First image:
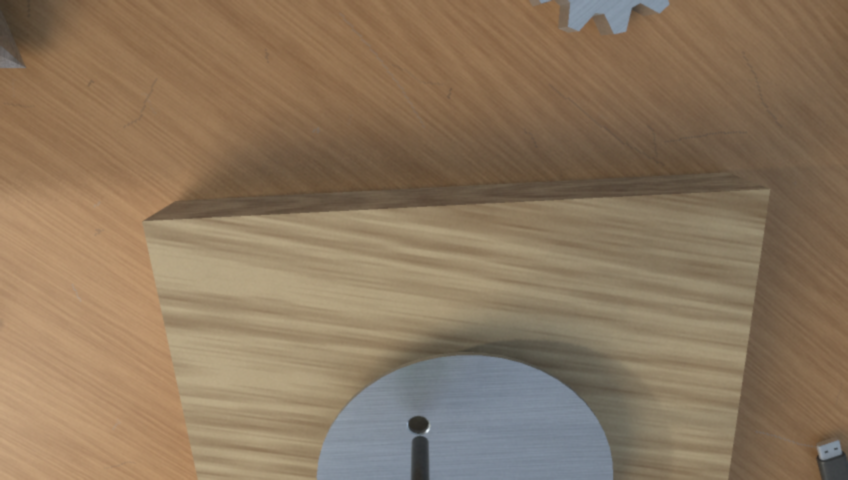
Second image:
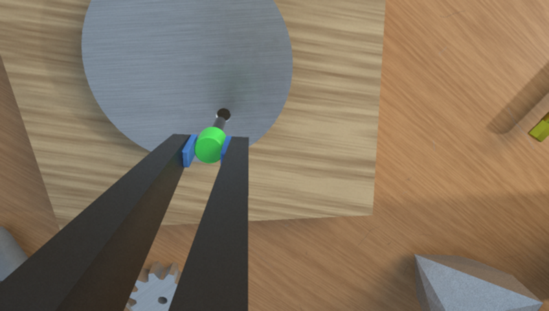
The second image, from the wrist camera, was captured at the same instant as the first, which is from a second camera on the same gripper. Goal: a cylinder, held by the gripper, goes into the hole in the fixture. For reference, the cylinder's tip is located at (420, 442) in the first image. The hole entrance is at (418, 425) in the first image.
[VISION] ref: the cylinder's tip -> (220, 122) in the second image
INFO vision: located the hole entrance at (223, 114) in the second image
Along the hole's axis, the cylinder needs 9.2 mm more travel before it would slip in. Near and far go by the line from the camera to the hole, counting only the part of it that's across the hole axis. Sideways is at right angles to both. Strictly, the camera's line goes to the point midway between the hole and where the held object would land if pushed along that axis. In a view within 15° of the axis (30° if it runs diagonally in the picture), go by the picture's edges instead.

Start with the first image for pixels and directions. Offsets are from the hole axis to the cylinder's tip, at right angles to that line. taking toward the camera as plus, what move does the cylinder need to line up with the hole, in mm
-0.7 mm
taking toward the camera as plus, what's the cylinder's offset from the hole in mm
+0.7 mm
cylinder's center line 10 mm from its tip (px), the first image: (420, 465)
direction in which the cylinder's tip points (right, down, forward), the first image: [0.00, -0.32, 0.95]
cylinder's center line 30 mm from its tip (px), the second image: (210, 145)
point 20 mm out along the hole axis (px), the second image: (218, 128)
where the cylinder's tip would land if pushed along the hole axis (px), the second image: (222, 116)
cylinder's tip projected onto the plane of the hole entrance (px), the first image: (420, 423)
